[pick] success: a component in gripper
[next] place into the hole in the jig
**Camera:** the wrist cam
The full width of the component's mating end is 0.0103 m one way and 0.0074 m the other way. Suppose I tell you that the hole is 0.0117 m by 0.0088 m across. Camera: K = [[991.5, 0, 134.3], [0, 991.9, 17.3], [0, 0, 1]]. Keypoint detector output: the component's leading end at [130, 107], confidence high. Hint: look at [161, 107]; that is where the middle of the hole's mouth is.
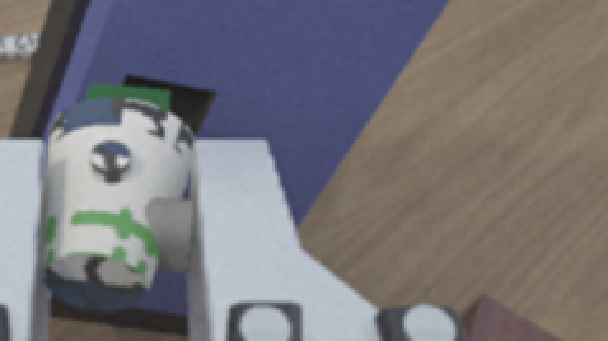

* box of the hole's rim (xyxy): [111, 77, 213, 135]
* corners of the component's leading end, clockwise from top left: [92, 83], [168, 90], [166, 130], [93, 123]
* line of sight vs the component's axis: 42°
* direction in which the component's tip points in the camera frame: [0.13, -0.59, 0.80]
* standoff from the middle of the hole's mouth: 3 mm
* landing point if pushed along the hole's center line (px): [130, 89]
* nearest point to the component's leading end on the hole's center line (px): [162, 125]
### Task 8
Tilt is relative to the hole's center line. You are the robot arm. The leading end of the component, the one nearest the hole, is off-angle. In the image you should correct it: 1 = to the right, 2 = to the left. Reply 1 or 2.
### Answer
2
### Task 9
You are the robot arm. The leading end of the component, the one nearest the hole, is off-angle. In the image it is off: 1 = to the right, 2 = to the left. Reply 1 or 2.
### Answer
1
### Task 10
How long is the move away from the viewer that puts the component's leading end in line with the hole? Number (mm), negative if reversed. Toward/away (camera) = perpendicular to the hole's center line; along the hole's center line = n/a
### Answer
4
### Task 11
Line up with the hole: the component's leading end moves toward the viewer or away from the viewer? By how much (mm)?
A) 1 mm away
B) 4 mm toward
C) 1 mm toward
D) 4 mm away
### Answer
D
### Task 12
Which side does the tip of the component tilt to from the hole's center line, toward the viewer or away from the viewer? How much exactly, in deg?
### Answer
6° away
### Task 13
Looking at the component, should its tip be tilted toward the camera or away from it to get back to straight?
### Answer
toward
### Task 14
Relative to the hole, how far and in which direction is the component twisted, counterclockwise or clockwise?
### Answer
It's twisted 16° counterclockwise.
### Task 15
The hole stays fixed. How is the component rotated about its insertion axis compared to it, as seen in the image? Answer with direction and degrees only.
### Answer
counterclockwise 16 degrees
